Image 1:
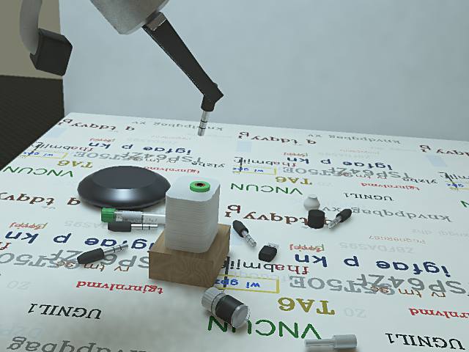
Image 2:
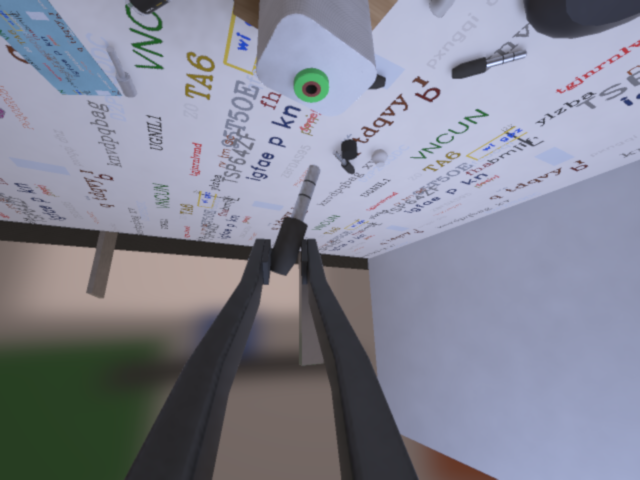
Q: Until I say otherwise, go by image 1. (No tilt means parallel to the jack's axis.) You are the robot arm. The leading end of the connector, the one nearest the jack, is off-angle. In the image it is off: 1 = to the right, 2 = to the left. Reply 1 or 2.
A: 2
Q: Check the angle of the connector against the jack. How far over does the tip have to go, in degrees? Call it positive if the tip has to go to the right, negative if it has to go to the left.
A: +10°
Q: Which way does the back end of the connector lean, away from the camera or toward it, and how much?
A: Toward the camera, 17 degrees.
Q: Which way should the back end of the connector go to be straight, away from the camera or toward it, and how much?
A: Away from the camera, 17 degrees.
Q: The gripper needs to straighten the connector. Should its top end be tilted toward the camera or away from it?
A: away
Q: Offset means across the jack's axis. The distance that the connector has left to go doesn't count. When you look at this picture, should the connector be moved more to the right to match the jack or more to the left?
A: right
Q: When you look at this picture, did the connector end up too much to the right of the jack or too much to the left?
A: left
